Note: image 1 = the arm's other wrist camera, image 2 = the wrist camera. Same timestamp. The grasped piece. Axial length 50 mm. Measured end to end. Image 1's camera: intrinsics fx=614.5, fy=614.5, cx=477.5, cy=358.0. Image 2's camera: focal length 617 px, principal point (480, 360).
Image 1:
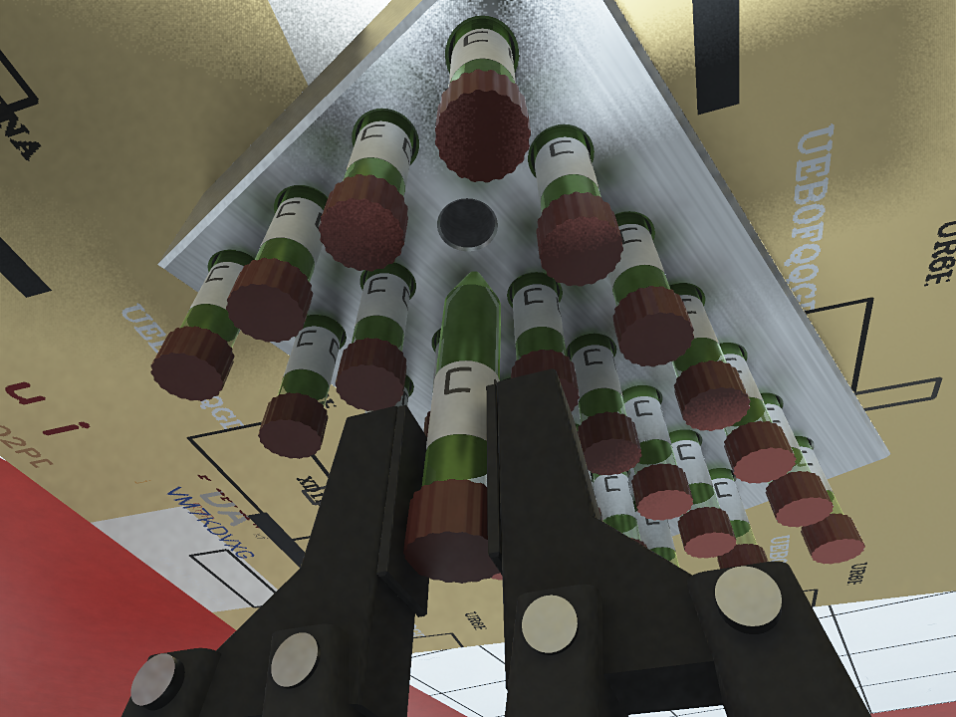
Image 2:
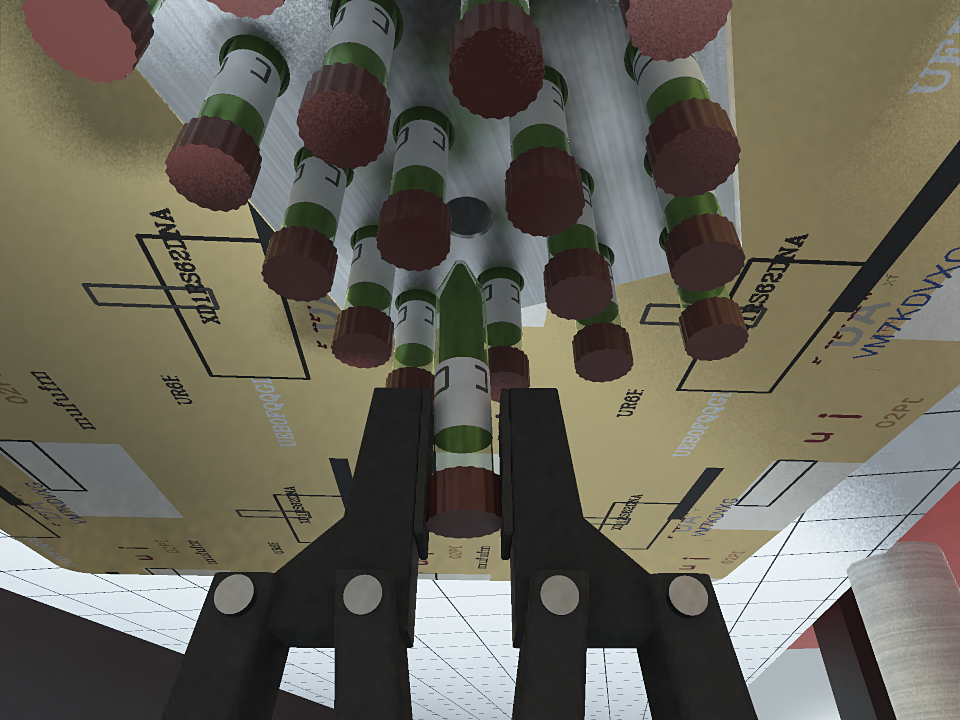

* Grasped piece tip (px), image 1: (474, 276)
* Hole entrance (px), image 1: (467, 225)
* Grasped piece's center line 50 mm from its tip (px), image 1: (455, 555)
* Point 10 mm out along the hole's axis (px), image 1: (466, 257)
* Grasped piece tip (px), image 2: (460, 264)
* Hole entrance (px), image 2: (466, 218)
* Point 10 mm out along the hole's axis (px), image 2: (465, 253)
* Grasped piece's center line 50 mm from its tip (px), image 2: (464, 522)
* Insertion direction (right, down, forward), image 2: [0.00, -0.81, 0.59]
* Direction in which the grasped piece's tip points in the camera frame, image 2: [-0.03, -0.81, 0.58]
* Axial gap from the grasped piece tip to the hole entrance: 14.2 mm
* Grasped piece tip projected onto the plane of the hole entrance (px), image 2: (461, 213)
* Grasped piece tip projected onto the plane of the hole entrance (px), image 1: (475, 230)
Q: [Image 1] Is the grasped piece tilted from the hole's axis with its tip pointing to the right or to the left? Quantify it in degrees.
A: Right, 2.0°
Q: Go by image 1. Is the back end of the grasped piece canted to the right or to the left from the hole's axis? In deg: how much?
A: Left, 2.0°
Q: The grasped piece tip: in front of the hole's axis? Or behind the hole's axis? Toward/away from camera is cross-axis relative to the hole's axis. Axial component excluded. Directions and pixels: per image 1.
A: Behind
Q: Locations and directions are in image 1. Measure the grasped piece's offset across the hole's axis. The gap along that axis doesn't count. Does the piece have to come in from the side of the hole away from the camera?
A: Yes
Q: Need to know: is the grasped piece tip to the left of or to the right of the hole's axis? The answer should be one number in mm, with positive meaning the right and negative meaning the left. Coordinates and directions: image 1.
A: 1.4
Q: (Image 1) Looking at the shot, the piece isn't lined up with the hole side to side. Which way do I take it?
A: Left
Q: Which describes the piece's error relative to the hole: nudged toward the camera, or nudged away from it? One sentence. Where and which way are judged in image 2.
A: It's nudged toward the camera.
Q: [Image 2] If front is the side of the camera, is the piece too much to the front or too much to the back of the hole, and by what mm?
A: Too much to the front, 1.3 mm.
